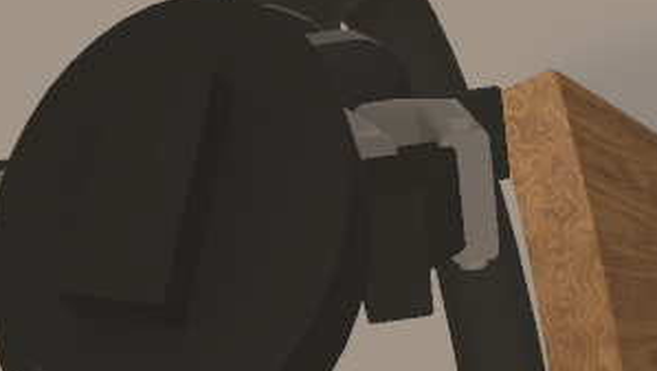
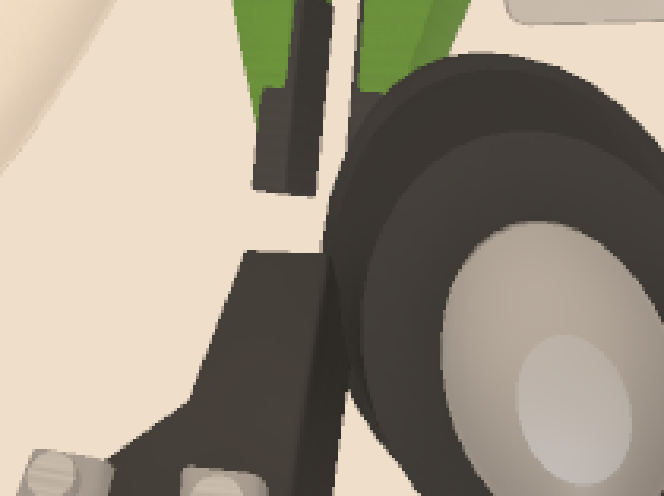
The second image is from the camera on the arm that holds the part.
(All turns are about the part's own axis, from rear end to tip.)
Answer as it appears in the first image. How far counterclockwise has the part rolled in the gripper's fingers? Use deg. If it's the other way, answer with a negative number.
-16
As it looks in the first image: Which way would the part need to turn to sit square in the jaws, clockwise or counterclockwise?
counterclockwise
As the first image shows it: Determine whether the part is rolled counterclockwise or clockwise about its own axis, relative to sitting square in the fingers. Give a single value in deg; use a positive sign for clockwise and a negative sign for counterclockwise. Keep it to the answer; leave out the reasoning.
+16
